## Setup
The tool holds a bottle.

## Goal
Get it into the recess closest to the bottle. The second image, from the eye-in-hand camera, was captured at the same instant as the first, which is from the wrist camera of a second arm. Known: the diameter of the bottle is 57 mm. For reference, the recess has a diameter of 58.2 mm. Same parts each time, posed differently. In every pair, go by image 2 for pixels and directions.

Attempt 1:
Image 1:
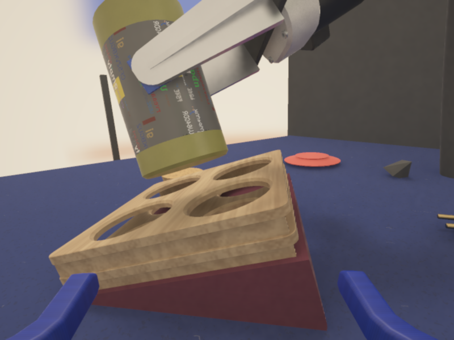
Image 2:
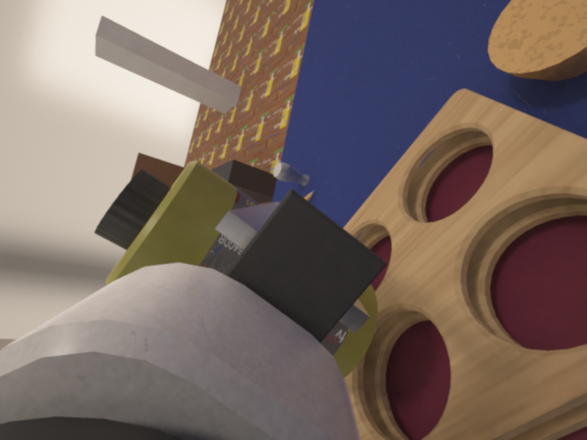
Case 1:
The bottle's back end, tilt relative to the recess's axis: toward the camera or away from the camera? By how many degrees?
Toward, 6 degrees

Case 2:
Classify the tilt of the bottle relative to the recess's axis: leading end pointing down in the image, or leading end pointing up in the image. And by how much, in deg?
Down, 9 degrees

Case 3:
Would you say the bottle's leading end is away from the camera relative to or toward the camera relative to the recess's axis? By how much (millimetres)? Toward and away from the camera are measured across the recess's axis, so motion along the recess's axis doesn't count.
Away, 16.0 mm
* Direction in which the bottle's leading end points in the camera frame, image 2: [0.76, 0.54, 0.36]

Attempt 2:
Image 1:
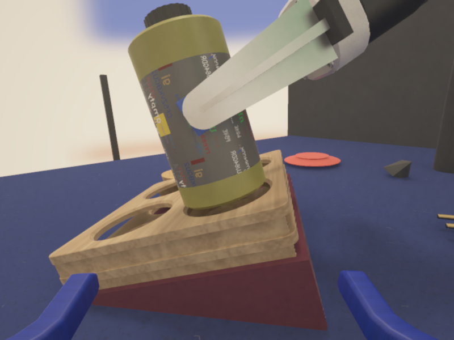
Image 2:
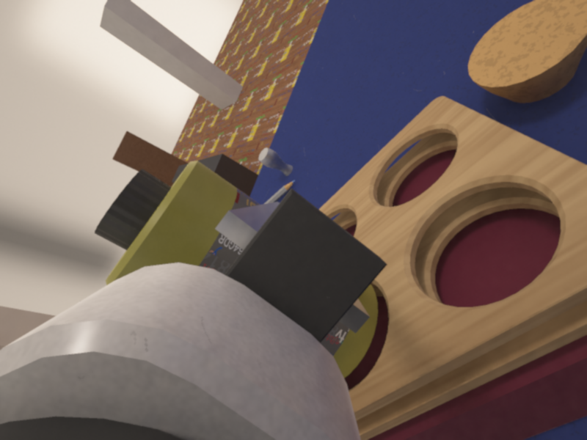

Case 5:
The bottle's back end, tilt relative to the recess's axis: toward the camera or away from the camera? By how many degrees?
0 degrees

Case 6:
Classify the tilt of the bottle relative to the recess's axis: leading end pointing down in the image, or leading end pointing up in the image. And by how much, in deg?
0 degrees

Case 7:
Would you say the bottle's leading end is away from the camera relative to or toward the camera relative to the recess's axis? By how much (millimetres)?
Away, 0.3 mm
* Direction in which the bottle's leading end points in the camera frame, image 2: [0.76, 0.54, 0.36]

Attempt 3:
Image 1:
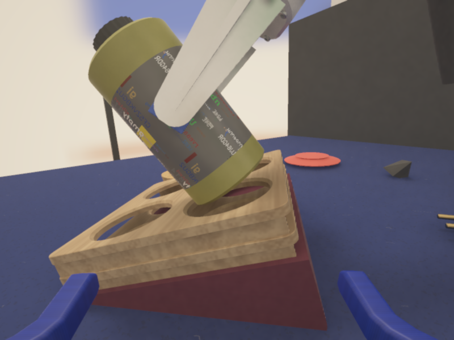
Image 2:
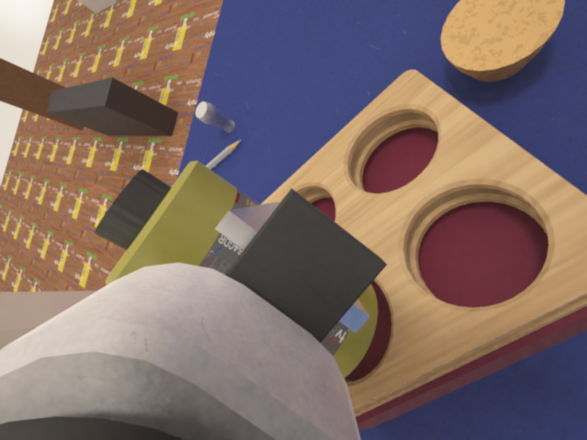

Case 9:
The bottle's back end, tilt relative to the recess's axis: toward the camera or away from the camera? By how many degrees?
Away, 17 degrees

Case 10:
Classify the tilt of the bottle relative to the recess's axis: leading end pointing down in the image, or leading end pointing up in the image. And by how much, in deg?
Down, 13 degrees

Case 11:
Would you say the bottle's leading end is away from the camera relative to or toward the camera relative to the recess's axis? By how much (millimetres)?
Toward, 5.4 mm
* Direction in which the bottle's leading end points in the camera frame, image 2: [0.76, 0.54, 0.36]
